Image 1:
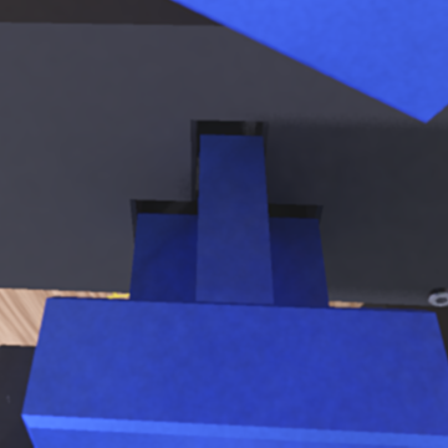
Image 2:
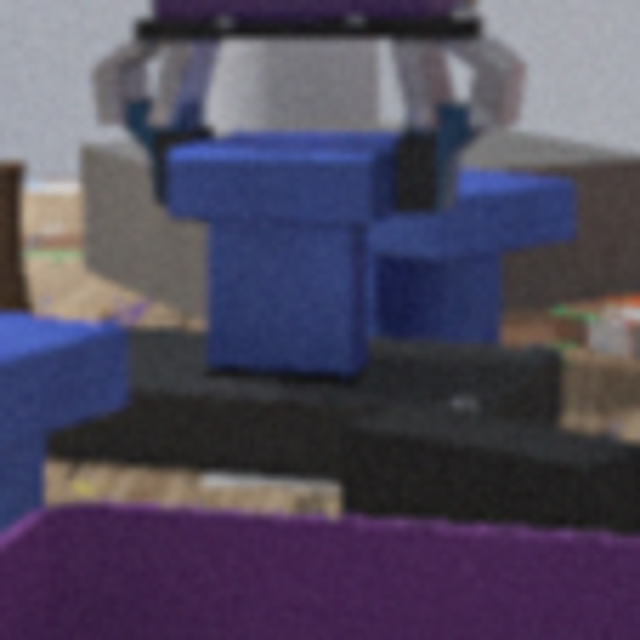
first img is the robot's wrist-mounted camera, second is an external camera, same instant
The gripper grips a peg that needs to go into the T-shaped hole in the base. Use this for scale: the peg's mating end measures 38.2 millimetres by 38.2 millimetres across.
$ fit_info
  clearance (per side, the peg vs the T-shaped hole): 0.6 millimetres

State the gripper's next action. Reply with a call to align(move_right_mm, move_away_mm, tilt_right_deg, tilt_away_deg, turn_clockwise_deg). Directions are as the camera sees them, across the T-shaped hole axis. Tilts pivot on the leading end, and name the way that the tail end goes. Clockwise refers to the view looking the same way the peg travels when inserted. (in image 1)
align(-0.4, 0.2, 0, 0, 0)
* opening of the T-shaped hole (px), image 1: (226, 189)
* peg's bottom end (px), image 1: (228, 195)
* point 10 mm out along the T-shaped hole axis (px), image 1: (226, 229)
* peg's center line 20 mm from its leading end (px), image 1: (229, 281)
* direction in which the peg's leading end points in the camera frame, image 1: [0.06, -0.66, 0.75]
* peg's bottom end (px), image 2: (301, 359)
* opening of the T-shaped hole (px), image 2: (300, 365)
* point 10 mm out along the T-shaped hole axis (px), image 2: (300, 327)
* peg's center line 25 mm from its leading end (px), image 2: (301, 264)
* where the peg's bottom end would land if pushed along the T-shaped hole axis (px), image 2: (301, 365)
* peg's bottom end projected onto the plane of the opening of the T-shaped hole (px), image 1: (228, 189)
